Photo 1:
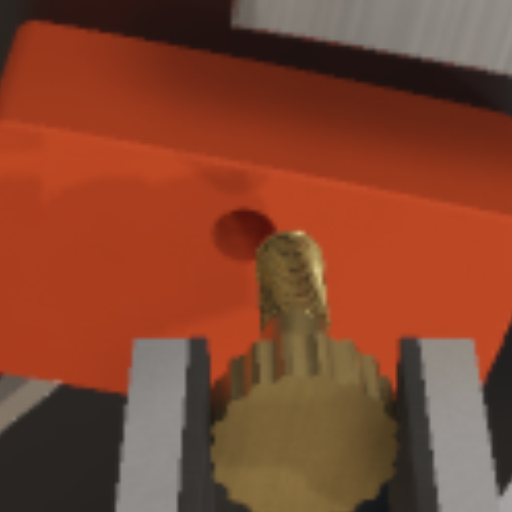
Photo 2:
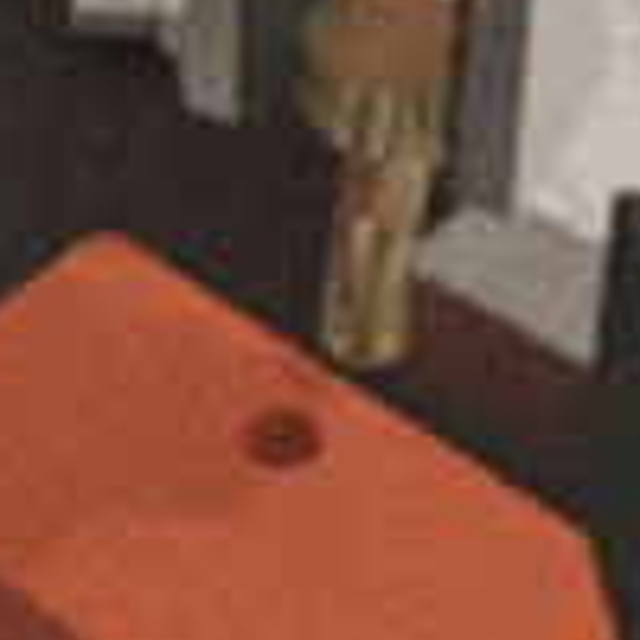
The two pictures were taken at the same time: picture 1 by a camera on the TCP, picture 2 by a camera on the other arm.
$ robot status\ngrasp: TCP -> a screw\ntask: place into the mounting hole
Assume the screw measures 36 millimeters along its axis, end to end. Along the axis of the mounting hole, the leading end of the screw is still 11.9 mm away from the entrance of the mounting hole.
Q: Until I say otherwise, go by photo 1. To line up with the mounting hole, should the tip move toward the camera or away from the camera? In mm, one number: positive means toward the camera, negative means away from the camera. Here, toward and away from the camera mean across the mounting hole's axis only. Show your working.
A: Photo 1: tip at (289, 256), mounting hole at (244, 235)
Photo 2: tip at (361, 339), mounting hole at (282, 438)
Let g be the gap along the axis, d the offset away from photo 1's camera, and s the offset to the right in photo 1
s ≈ 5.6 mm
In photo 1 it looks 2.4 mm out along the axis: 0.59 g + 0.8 d - 0.02 s = 2.4
In photo 2 it looks 9.9 mm out along the axis: 0.68 g - 0.65 d - 0.33 s = 9.9
Solving: g = 11.9 mm, d = -5.6 mm
=> -5.6

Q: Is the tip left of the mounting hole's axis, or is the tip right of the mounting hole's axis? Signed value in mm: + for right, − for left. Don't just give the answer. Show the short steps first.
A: Tip at (289, 256), mounting hole at (244, 235)
Gap along the axis ≈ 11.9 mm
Pushed straight in, it lands at (288, 200)
Its miss has a component of 43.8 px right
Scale that way ≈ 7.86 px/mm
Offset = 43.8 / 7.86 = 5.6 mm
=> 5.6

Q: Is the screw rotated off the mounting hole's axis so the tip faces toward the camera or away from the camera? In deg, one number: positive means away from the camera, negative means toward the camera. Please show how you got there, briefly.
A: If it were straight, the screw would be seen about 37° from end-on
It's seen about 32° from end-on
Its tail end leans 37 - 32 = 5° toward the camera, so its tip points away from the camera
=> 5
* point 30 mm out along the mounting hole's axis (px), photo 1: (240, 394)
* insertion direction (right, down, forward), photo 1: [-0.01, -0.69, 0.73]
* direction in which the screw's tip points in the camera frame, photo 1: [-0.04, -0.61, 0.79]
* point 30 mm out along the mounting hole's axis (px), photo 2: (288, 217)
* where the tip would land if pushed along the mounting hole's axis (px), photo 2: (357, 423)
